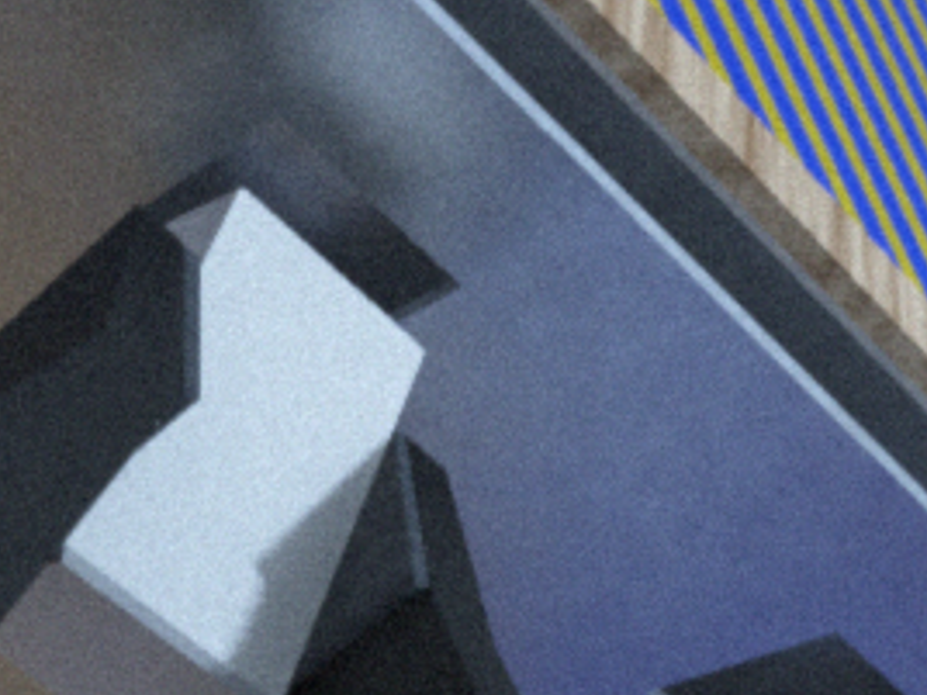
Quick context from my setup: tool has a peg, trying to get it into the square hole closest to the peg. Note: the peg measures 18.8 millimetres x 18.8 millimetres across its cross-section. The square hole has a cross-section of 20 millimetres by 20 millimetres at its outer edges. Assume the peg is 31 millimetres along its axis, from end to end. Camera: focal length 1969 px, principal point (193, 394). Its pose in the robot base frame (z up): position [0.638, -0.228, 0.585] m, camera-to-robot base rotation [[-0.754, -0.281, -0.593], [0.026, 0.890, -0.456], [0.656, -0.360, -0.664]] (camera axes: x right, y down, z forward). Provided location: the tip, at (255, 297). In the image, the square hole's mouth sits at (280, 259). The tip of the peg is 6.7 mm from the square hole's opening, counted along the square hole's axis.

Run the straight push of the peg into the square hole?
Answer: Not yet. Tilt the peg's tail end 6° right and 9° toward the camera, pivoting on its tip. Move the peg 0.1 cm right and 0.2 cm away from the camera. Then guide it straight in.
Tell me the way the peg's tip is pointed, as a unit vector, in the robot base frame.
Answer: [-0.36, -0.91, 0.19]
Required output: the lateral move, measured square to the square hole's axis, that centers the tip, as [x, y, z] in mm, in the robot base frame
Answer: [-1.7, 0.7, -1.4]
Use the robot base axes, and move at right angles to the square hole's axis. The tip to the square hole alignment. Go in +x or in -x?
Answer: -x
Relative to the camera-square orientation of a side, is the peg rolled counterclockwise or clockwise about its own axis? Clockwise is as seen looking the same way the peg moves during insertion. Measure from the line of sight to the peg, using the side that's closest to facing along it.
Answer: Clockwise
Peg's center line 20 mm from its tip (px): (151, 517)
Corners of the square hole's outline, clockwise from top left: (103, 232), (278, 116), (463, 286), (281, 383)
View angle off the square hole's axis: 46°
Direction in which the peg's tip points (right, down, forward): [0.37, -0.78, 0.50]
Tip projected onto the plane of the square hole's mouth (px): (276, 236)
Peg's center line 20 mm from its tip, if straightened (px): (187, 503)
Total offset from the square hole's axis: 0.2 cm
